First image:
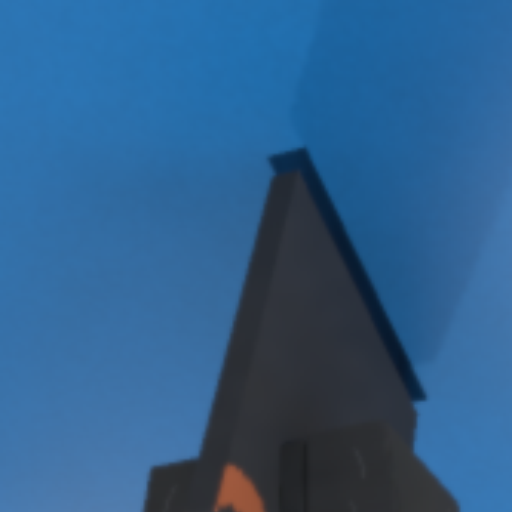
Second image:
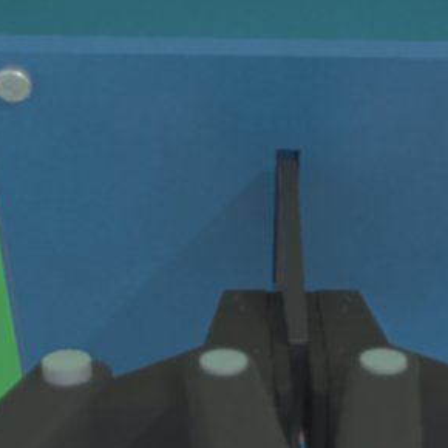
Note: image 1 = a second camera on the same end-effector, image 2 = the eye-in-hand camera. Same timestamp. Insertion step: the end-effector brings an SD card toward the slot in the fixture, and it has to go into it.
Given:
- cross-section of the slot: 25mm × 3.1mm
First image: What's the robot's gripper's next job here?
It's lined up and straight, so guide it straight in.
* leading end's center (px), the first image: [347, 297]
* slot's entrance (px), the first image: [350, 282]
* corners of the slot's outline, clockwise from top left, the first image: [266, 156], [305, 146], [428, 399], [391, 407]
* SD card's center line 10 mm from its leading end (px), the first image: [329, 393]
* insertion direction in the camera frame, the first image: [0.14, -0.48, 0.87]
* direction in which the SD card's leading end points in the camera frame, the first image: [0.14, -0.48, 0.87]
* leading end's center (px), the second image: [285, 232]
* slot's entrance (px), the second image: [285, 224]
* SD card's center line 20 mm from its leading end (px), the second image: [290, 339]
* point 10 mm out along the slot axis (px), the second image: [287, 274]
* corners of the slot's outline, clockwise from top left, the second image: [275, 149], [300, 149], [293, 292], [271, 292]
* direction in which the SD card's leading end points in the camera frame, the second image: [-0.05, -0.65, 0.76]
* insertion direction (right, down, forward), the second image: [-0.05, -0.65, 0.76]
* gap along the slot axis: 1.7 mm
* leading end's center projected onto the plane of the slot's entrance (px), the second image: [285, 224]
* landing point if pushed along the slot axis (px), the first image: [350, 282]
